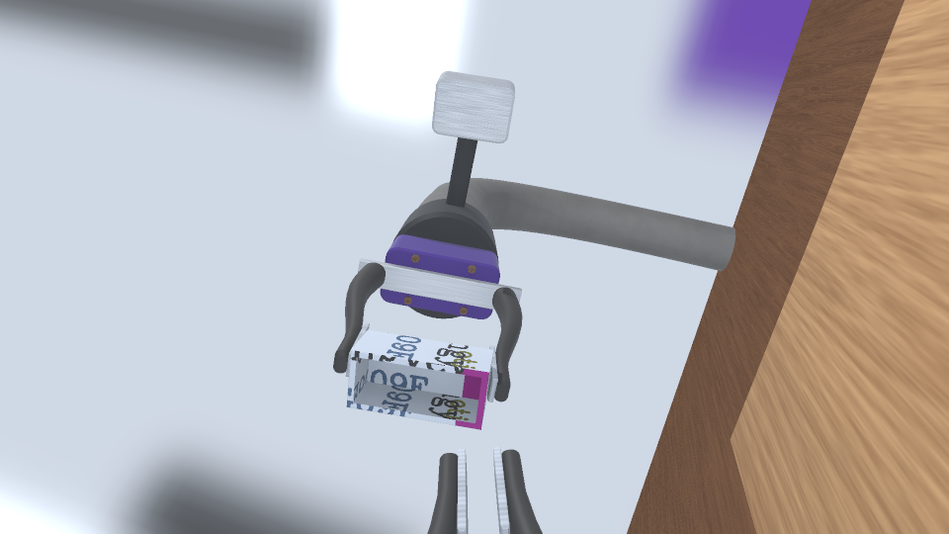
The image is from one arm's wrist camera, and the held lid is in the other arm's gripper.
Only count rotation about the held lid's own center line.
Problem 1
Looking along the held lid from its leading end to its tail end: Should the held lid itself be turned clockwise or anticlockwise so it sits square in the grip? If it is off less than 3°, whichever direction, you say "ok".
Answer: clockwise

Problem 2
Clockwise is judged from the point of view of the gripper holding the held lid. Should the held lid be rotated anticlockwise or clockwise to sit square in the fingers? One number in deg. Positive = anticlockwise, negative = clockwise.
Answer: 4

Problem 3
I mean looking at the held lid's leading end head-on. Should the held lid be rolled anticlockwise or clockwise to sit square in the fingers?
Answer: clockwise
